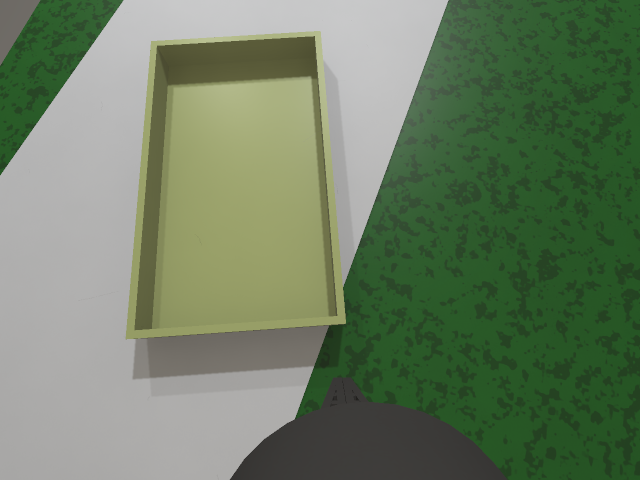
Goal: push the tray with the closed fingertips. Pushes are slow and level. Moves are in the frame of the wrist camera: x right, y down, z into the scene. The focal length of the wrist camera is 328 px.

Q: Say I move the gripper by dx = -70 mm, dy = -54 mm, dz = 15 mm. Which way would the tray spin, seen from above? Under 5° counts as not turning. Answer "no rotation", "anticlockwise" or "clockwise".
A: clockwise

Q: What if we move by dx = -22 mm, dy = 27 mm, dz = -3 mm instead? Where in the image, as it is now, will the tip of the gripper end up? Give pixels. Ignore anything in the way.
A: (296, 442)
